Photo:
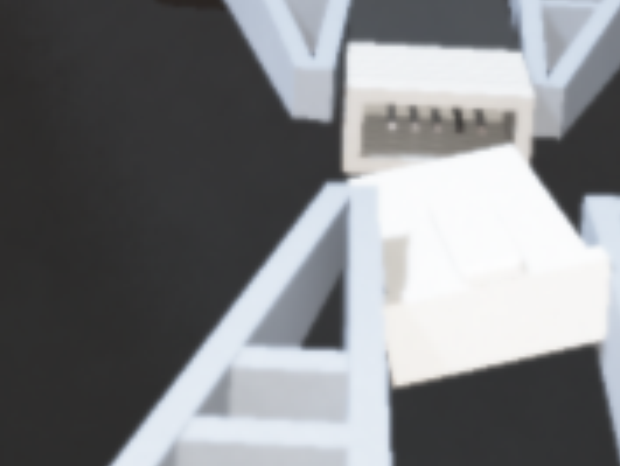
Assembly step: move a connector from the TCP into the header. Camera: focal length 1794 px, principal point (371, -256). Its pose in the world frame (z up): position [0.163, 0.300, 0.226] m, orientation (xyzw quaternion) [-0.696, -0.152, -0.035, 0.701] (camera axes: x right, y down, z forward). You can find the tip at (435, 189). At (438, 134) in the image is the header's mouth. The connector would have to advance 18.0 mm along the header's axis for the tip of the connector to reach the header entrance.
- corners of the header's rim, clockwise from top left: (362, 102), (517, 110), (513, 166), (359, 158)
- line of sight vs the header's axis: 20 degrees
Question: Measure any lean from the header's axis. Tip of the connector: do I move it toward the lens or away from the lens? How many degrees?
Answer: Toward the lens, 5°
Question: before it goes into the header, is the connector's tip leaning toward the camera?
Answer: no
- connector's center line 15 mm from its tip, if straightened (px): (445, 272)
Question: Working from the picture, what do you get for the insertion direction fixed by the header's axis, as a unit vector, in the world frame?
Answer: [-0.21, 0.97, 0.11]
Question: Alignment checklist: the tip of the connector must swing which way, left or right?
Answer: right
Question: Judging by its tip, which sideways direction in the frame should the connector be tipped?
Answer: Right
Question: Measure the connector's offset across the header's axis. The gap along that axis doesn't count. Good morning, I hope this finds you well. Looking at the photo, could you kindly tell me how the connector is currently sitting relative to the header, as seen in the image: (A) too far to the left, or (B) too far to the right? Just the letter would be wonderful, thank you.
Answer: A
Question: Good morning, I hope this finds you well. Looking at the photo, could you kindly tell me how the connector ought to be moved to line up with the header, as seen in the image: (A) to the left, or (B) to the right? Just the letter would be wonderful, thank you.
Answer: B
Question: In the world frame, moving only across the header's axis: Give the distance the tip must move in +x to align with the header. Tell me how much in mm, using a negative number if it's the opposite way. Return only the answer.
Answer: 1.6
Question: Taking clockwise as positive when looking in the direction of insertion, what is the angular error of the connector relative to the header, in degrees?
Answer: -14°
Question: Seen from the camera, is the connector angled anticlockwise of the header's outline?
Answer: Yes
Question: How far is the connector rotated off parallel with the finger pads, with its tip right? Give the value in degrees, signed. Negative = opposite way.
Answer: -5
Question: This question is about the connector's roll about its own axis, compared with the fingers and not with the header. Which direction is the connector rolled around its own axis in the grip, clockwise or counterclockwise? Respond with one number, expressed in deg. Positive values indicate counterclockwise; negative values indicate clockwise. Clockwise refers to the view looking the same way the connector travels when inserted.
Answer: 14
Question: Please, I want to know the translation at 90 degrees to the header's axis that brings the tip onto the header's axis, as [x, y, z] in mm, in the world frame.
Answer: [1.6, 0.6, -1.8]
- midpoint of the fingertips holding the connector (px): (479, 223)
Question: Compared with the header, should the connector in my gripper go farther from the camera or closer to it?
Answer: It should go farther from the camera.
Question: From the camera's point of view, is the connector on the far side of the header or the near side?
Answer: The near side
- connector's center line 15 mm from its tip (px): (466, 251)
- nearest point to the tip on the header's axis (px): (449, 215)
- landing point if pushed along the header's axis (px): (425, 110)
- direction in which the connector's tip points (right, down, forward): [-0.11, -0.04, 0.99]
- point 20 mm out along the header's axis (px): (451, 226)
